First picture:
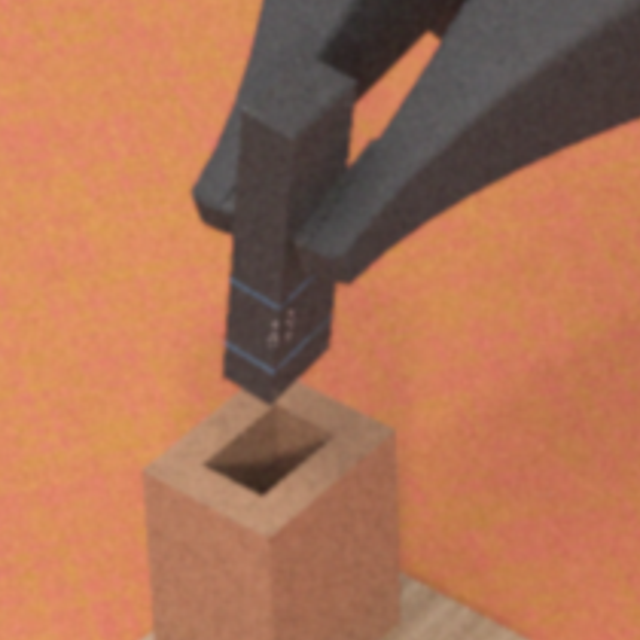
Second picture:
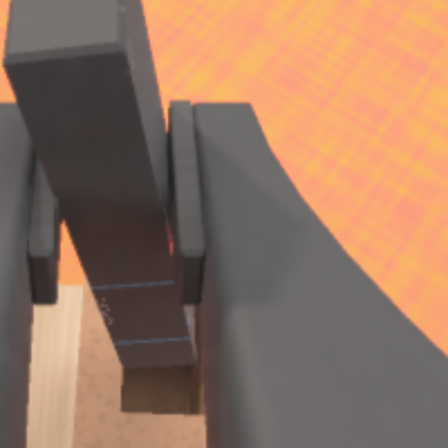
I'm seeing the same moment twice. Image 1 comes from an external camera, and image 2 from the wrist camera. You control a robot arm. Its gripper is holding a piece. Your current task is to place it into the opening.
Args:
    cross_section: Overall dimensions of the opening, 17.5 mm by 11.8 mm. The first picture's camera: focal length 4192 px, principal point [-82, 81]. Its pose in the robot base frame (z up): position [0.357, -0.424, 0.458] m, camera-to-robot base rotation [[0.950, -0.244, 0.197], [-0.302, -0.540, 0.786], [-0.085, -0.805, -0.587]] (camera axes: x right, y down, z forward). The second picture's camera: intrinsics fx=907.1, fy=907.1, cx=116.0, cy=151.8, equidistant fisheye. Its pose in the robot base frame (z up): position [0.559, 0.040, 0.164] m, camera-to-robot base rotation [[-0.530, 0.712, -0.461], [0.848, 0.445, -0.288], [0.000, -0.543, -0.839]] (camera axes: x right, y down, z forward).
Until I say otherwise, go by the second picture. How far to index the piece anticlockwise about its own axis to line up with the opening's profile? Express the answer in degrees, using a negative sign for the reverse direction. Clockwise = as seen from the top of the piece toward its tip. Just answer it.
-3
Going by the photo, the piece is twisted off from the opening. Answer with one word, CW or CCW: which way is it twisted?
CCW
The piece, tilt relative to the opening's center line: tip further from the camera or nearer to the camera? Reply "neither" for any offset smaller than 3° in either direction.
neither
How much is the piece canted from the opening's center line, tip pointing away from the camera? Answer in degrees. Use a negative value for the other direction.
-2
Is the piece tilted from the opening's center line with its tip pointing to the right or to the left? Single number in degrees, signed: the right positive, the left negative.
10
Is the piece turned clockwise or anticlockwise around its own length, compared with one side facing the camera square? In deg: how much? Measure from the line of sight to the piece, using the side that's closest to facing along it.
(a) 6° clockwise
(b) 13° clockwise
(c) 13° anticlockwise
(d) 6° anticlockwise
b
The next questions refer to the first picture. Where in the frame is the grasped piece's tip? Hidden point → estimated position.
[275, 364]
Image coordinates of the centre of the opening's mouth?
[269, 450]
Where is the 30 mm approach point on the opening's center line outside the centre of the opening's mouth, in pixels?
[261, 294]
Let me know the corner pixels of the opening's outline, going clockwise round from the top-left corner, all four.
[201, 465], [275, 403], [336, 435], [262, 497]
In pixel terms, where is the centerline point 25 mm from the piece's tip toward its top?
[286, 249]
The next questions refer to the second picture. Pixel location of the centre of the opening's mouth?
[164, 355]
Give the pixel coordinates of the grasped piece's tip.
[158, 314]
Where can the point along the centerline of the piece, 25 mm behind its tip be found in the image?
[128, 206]
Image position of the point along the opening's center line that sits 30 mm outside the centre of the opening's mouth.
[176, 264]
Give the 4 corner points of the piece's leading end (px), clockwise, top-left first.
[127, 269], [188, 264], [192, 361], [127, 366]
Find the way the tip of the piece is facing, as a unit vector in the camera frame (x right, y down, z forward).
[0.16, 0.59, 0.79]
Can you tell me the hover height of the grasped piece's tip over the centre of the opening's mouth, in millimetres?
16.9
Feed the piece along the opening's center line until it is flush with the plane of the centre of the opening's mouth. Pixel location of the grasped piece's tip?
[153, 359]
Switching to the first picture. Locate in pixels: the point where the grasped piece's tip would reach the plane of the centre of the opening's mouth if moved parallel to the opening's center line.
[279, 451]
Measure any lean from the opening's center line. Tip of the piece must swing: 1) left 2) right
2
